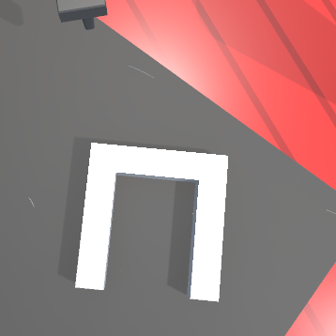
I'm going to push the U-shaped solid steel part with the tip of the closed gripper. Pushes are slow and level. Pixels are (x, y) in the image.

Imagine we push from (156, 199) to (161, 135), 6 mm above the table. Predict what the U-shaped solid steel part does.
It slides along with almost no turn.
